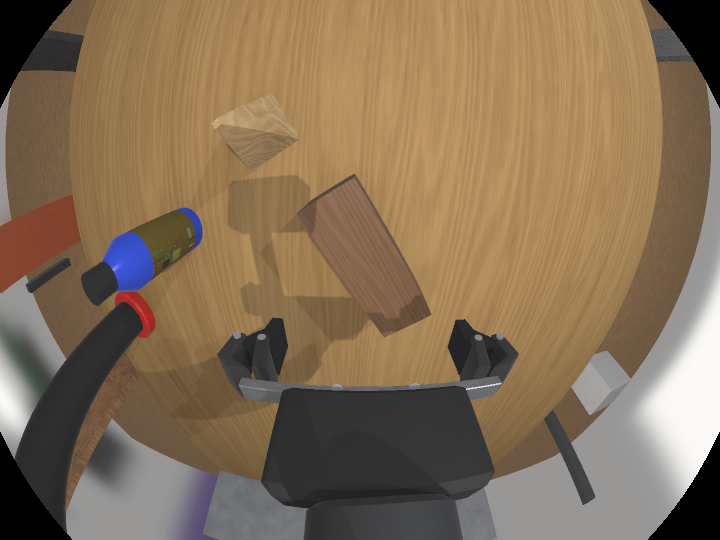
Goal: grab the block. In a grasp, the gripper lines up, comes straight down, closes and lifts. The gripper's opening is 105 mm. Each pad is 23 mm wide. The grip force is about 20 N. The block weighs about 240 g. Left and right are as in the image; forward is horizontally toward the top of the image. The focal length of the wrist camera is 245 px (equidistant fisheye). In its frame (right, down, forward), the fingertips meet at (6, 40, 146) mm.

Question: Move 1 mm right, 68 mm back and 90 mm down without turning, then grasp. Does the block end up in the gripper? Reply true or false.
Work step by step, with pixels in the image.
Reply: Open fingertips: (316, 327) and (413, 328)
Their height above the table: 32 mm
Way in: clear.
The fingers overlap it by 26 mm from their tips.
They only catch its edge, so the first finger pushes it aside.
Answer: false

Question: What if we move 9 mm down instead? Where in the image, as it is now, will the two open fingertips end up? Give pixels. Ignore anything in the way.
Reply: (288, 323) and (447, 325)

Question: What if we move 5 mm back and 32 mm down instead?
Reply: (297, 309) and (437, 311)
